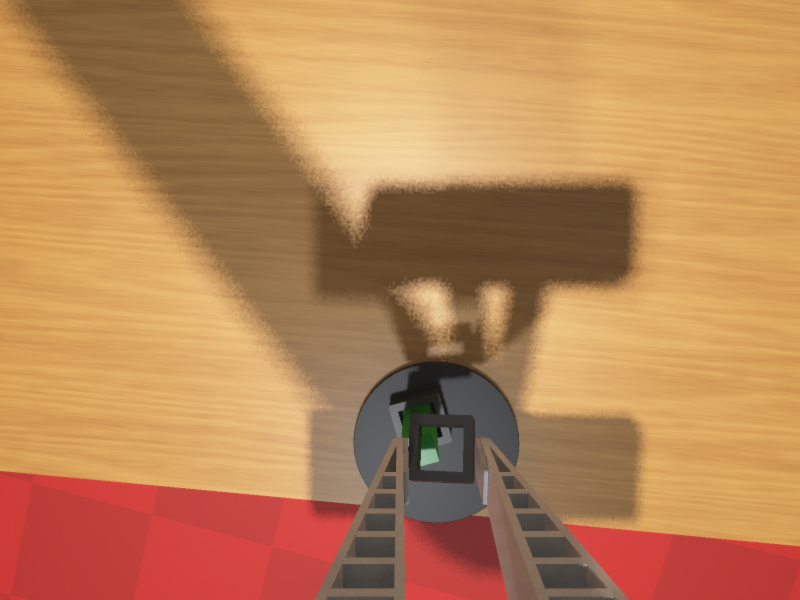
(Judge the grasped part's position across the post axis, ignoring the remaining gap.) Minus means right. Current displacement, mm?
-8 mm
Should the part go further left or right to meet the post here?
left
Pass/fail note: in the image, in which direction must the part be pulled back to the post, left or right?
Left
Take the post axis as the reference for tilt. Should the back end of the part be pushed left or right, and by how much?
Right, 7.6°
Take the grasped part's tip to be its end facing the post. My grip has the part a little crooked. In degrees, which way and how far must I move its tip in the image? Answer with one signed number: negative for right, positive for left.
7.6°
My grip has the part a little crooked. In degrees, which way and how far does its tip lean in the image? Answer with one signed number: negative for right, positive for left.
-7.6°
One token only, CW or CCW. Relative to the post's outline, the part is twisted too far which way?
CW
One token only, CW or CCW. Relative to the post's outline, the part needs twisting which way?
CCW
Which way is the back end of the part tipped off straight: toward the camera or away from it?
The back end is tipped toward the camera.
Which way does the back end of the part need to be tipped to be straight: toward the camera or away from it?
The back end needs to be tipped away from the camera.
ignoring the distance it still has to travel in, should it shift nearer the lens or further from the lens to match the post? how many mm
further from the lens, 4 mm
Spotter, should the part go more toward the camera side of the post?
No
